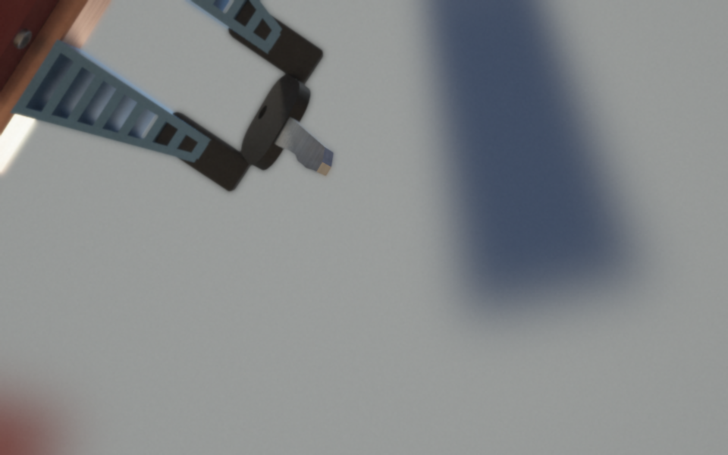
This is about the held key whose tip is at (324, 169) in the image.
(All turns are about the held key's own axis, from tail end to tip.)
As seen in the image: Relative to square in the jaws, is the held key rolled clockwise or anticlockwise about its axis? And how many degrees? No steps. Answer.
4° anticlockwise

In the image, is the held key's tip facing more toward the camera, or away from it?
Toward
